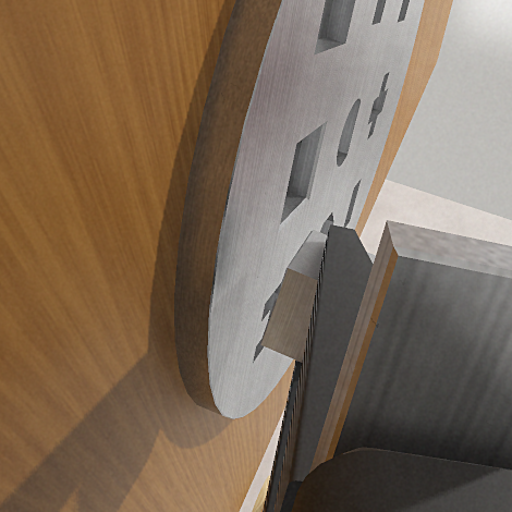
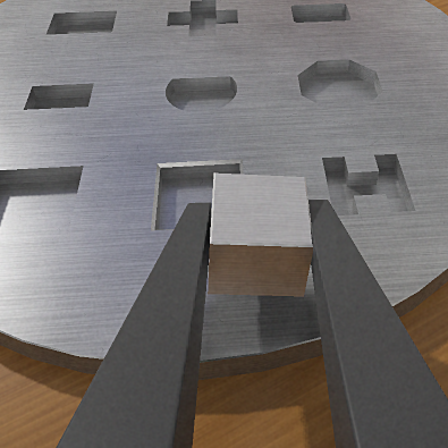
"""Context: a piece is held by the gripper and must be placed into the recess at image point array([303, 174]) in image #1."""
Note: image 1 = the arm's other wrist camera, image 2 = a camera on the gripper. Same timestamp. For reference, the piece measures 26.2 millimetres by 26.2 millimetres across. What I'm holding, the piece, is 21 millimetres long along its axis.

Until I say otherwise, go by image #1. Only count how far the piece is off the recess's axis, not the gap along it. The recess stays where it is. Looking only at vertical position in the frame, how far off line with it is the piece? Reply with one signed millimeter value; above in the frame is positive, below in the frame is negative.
-34.0 mm
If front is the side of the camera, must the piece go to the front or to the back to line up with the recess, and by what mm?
To the back, 25.5 mm.
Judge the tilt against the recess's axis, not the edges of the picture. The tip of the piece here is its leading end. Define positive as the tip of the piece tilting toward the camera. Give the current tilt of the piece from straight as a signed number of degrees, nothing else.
6
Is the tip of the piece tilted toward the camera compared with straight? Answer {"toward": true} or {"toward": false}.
{"toward": true}
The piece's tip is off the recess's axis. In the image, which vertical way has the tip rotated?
Up
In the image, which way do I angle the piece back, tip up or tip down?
Tip down
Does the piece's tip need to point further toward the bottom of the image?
Yes
